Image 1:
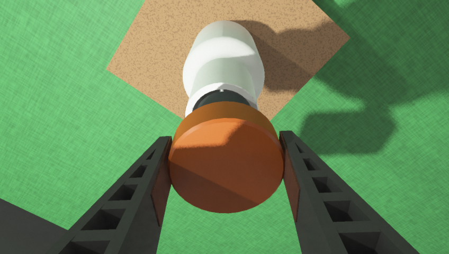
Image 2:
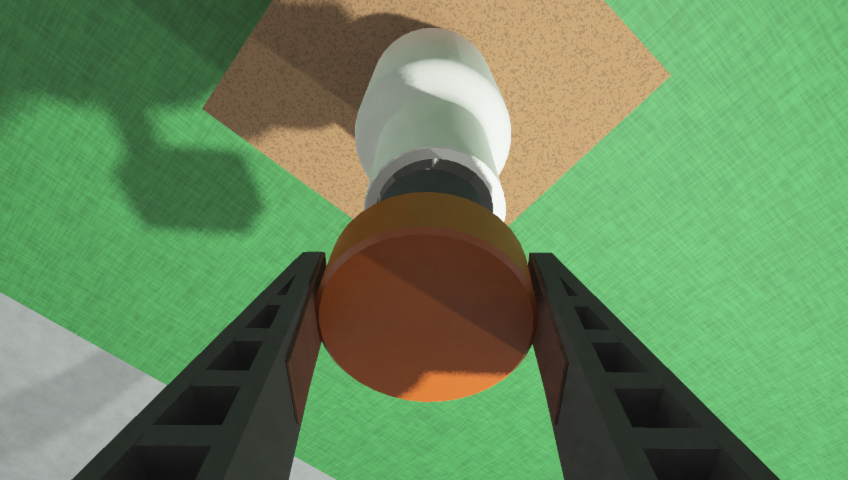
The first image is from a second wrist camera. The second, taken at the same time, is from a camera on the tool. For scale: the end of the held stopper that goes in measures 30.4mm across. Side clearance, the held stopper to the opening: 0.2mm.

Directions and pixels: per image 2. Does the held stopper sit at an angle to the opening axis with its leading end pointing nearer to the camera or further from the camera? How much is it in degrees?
nearer, 0.5°
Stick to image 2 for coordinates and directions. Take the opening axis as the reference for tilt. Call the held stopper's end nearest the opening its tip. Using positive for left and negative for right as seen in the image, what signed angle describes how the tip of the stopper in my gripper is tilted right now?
-2.0°
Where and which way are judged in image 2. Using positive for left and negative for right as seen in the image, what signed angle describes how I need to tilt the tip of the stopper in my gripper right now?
2.0°
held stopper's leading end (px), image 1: (223, 118)
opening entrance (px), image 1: (222, 118)
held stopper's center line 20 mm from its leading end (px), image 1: (224, 139)
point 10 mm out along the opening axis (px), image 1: (222, 128)
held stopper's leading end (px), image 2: (431, 219)
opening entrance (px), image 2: (434, 214)
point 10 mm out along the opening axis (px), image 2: (435, 233)
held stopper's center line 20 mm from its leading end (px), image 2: (429, 261)
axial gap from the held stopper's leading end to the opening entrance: 1.6 mm
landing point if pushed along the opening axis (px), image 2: (431, 216)
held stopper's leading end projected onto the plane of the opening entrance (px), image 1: (223, 116)
